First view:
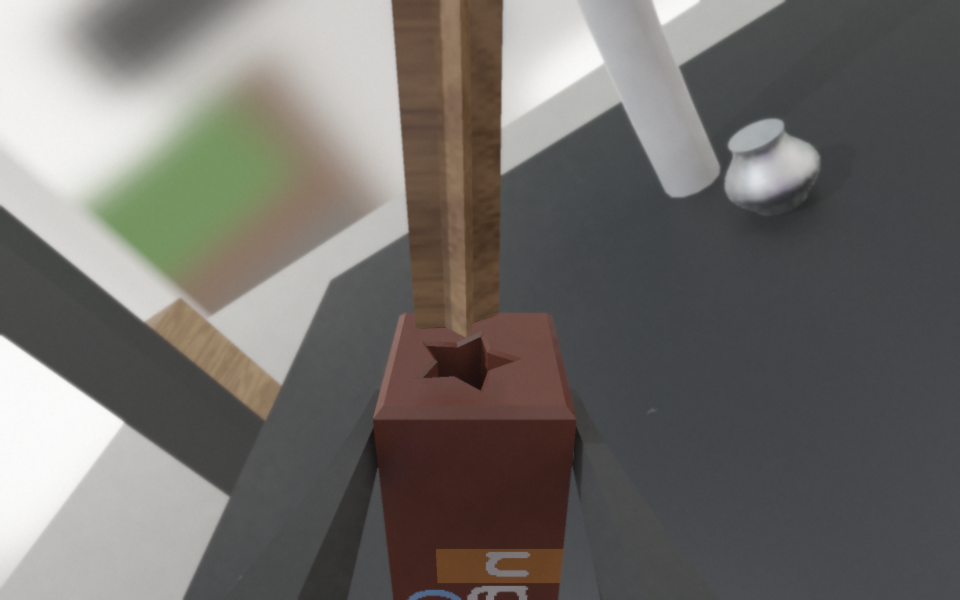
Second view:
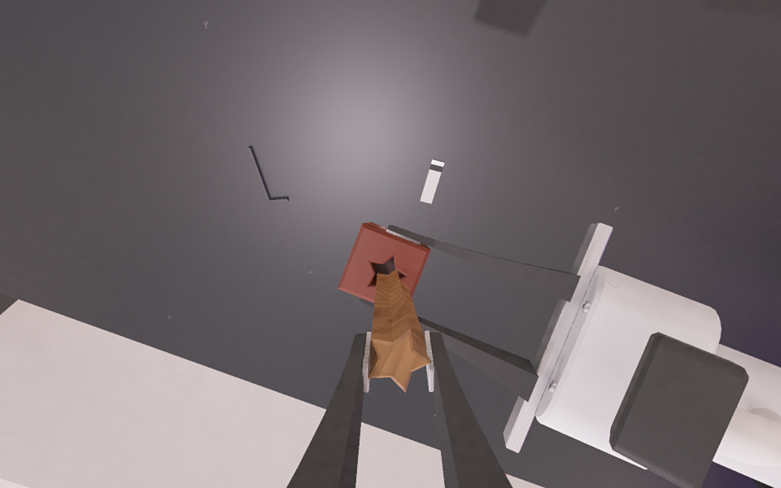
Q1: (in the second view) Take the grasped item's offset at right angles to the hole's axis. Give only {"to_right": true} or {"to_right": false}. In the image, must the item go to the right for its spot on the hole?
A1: {"to_right": false}

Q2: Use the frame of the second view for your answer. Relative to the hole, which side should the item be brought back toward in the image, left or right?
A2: Left

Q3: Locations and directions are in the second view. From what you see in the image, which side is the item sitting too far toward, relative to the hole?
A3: The right

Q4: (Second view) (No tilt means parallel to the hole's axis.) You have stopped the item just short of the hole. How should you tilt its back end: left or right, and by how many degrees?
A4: Left, 2°

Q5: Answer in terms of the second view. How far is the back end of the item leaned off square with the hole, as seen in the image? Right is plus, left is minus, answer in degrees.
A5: 2°

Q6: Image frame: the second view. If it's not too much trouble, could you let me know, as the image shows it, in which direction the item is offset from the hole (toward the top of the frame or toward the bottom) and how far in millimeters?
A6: Toward the bottom of the frame, 2 mm

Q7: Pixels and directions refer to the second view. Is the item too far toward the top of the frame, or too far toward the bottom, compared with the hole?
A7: Too far toward the bottom
